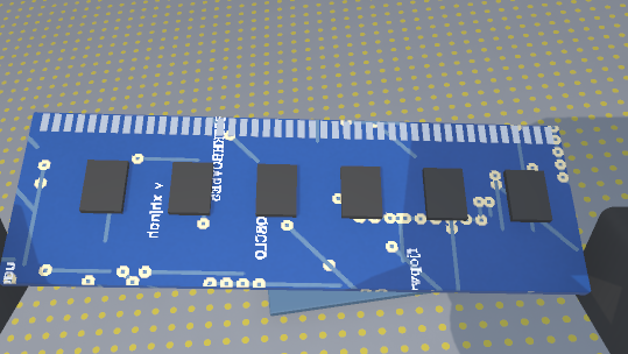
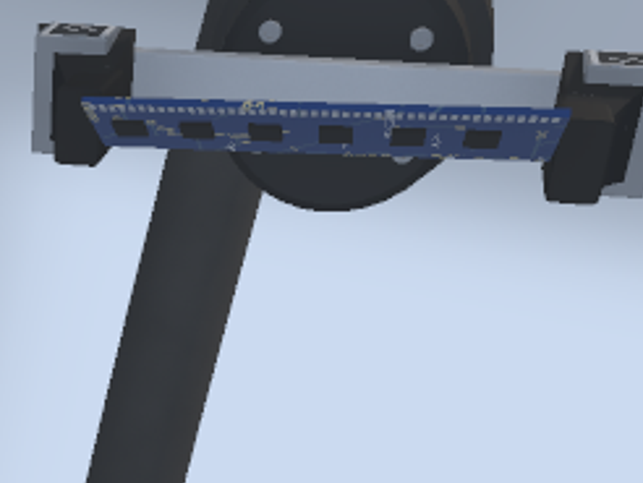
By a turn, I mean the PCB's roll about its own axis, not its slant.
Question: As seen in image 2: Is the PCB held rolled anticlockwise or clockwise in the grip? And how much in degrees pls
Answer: anticlockwise, 2 degrees
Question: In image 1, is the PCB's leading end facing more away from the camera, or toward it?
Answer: away
